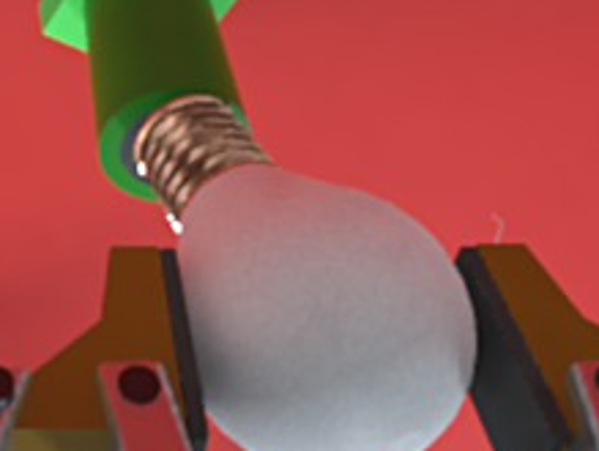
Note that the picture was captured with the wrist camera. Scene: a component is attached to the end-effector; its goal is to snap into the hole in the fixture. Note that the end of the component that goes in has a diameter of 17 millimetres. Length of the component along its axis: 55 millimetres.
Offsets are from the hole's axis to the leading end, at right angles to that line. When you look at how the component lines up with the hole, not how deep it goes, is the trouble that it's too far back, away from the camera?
No
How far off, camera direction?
4.3 mm too close to the camera.
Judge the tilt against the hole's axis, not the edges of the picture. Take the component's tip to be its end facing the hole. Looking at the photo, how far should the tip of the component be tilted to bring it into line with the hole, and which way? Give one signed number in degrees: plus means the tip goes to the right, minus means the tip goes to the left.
17°
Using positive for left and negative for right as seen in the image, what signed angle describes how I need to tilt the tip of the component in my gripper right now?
-17°
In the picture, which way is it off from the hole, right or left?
right
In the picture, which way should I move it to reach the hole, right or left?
left
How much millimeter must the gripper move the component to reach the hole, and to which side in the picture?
1.5 mm to the left
